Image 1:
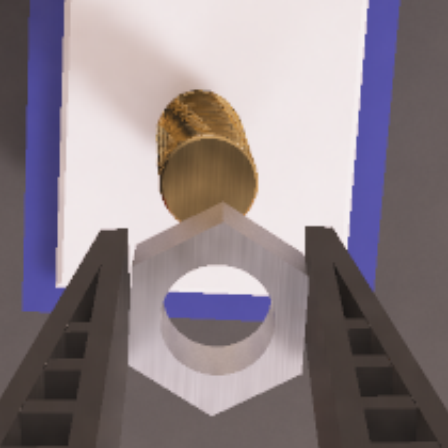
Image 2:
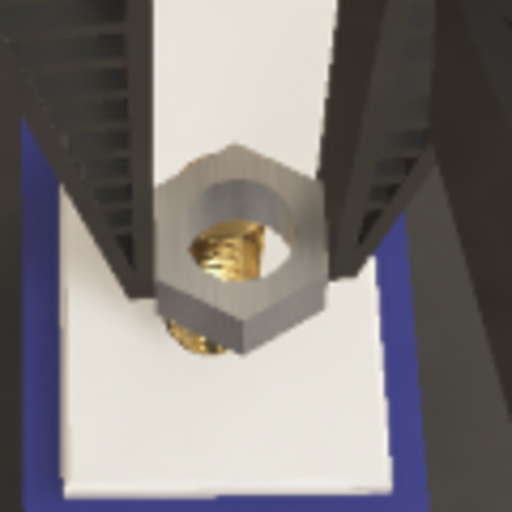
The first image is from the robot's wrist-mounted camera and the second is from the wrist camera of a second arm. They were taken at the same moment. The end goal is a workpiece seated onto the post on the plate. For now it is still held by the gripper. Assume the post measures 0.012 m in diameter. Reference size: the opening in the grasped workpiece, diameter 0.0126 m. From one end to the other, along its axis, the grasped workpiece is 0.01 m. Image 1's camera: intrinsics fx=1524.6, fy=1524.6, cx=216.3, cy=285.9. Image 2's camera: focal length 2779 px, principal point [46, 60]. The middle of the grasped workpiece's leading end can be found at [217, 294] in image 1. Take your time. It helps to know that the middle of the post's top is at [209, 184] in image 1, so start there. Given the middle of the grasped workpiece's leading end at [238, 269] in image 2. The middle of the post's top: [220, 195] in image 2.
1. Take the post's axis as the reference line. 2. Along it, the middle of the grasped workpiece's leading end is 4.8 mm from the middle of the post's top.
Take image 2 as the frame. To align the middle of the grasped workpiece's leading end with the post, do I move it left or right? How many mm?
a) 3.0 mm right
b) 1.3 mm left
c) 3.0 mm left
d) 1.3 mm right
c
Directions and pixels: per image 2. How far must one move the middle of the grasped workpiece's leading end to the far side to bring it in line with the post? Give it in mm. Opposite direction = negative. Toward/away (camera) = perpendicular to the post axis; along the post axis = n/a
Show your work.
Image 2: leading end at [238, 269], post at [220, 195]
Image 1: leading end at [217, 294], post at [209, 184]
Let g be the gap along the axis, d the offset away from image 2's camera, and s the offset to the right in image 2
s ≈ 3.0 mm
In image 2 it looks -8.2 mm out along the axis: 0.46 g + 0.89 d - 0.01 s = -8.2
In image 1 it looks 12.7 mm out along the axis: 0.21 g - 0.91 d + 0.36 s = 12.7
Solving: g = 4.8 mm, d = -11.7 mm
Final answer: 11.7
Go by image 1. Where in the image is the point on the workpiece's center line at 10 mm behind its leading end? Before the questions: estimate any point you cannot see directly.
[217, 320]
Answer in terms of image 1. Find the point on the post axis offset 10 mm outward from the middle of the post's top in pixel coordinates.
[212, 203]
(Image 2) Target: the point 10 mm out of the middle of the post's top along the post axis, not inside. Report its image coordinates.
[223, 155]
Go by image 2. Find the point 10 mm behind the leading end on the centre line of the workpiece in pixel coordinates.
[239, 230]
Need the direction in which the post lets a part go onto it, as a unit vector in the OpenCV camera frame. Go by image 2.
[0.01, 0.50, 0.87]
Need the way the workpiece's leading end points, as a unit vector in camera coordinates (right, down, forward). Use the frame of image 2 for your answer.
[0.05, 0.50, 0.87]
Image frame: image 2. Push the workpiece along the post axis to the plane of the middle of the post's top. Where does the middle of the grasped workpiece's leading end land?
[236, 286]
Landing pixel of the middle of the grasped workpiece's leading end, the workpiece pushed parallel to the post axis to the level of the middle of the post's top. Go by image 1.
[215, 283]
